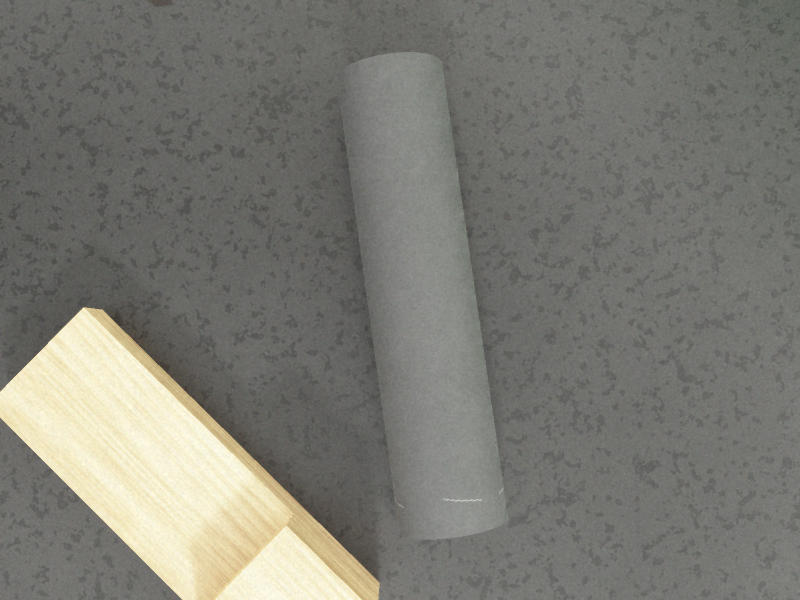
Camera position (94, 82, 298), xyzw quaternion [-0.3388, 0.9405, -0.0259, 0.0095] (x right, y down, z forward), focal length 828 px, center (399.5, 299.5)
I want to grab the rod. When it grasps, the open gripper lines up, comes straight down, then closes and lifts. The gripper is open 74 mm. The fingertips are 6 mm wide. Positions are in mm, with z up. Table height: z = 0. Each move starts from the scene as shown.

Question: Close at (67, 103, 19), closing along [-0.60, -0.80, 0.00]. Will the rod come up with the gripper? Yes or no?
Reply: Yes

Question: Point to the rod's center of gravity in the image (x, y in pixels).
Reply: (421, 294)

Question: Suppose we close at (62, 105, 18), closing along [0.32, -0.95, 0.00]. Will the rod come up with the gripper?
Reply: No

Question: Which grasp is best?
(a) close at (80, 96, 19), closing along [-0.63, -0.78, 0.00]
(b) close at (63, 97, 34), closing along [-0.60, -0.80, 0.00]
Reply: (a)

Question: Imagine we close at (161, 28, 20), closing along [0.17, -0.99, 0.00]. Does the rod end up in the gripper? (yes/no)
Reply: no

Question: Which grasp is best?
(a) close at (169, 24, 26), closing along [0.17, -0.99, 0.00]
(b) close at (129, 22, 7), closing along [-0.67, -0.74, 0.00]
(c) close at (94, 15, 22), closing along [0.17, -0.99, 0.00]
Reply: (b)

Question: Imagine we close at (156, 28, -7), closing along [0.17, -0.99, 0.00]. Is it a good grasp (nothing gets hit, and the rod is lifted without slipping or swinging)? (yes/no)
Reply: no

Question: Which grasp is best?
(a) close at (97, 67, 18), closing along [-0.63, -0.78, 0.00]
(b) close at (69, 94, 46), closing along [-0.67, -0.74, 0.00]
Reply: (a)
